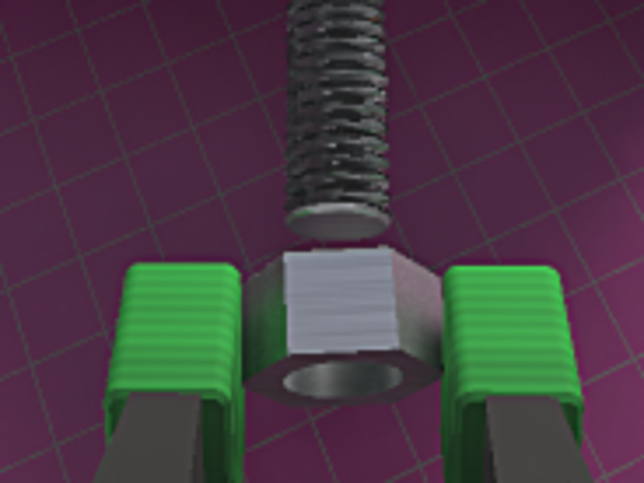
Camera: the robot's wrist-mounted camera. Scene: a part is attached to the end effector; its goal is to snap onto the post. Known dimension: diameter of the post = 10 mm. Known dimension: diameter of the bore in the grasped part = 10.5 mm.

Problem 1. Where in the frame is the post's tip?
[337, 226]
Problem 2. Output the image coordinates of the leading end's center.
[337, 280]
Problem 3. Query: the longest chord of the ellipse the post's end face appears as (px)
105 px
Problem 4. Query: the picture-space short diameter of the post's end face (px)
30 px
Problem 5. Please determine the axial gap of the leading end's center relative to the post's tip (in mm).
4.0 mm
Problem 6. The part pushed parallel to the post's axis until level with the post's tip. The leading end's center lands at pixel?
[337, 235]
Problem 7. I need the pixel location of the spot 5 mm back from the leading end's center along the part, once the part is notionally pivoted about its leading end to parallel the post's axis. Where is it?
[338, 339]
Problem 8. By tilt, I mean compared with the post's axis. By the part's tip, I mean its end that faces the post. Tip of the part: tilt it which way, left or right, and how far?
3° to the right
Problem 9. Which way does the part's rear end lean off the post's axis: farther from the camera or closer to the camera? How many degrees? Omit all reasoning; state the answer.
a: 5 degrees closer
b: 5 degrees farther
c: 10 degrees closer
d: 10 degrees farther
a
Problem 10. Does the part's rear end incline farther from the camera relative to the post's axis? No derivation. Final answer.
no
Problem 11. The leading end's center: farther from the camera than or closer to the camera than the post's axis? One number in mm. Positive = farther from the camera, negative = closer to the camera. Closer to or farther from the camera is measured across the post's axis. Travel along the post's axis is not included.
+2.8
